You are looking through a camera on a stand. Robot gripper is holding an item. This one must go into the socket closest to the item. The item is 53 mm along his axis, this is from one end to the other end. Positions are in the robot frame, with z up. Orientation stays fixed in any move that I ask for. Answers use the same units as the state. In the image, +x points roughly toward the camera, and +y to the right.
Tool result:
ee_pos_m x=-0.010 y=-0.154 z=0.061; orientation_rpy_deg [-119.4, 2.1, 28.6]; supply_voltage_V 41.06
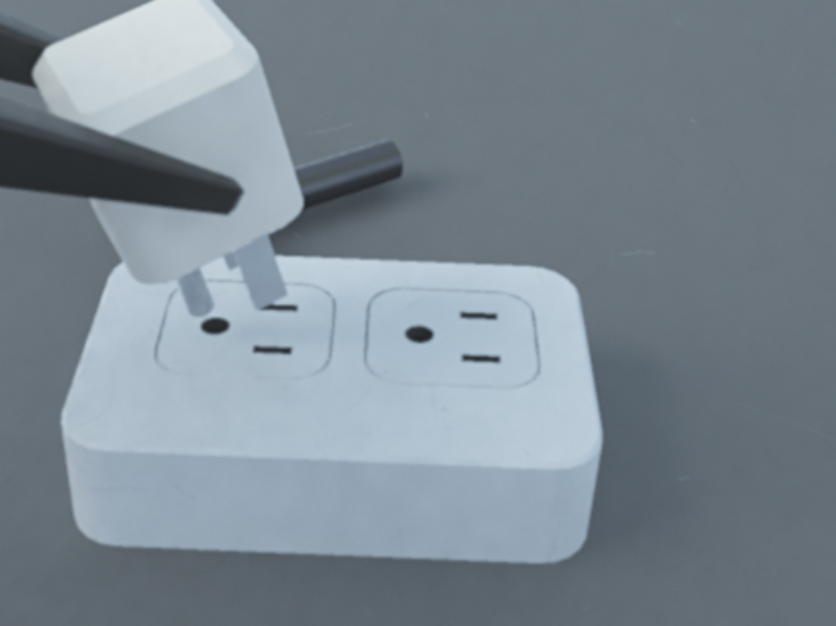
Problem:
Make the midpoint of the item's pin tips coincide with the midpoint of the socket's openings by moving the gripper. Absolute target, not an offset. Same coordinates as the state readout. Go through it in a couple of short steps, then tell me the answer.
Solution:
Now at x=-0.010 y=-0.154 z=0.061
Move by x=0.000 y=0.003 z=-0.007
x: -0.010 + 0.000 = -0.010
y: -0.154 + 0.003 = -0.151
z: 0.061 - 0.007 = 0.054
Answer: x=-0.010 y=-0.151 z=0.054
